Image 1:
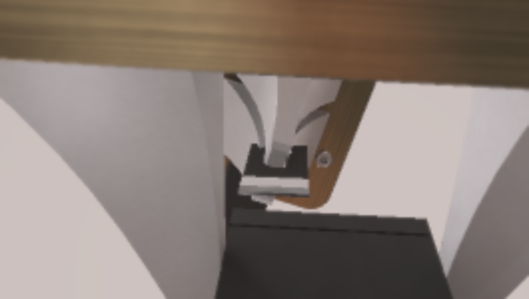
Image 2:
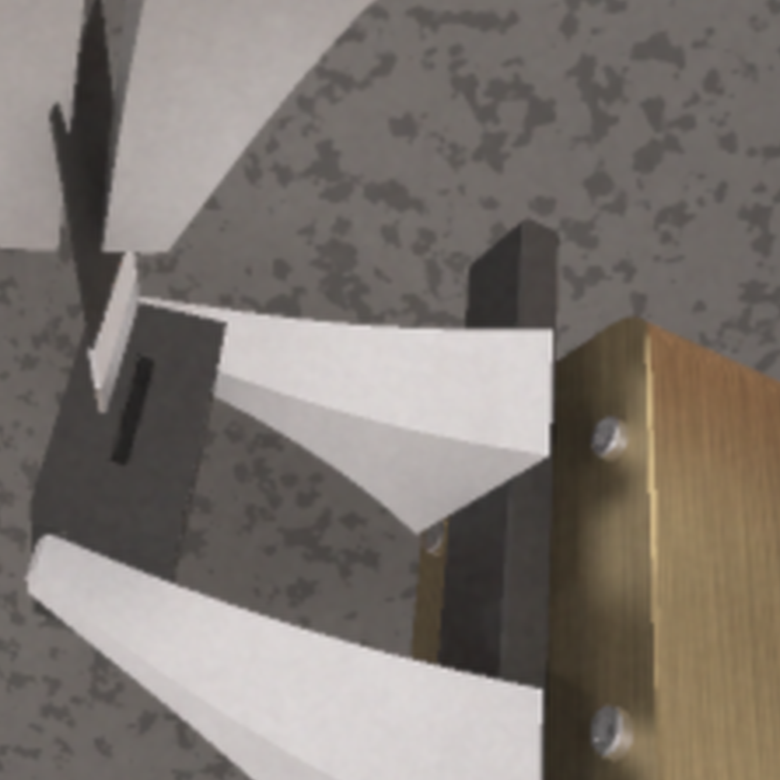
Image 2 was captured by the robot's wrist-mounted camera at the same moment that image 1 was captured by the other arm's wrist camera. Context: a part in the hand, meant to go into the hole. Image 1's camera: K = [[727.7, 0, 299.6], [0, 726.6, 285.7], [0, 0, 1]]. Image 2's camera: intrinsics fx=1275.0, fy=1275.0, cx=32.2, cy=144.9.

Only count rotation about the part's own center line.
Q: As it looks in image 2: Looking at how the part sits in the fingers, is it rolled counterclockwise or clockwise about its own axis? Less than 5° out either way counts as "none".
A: Clockwise
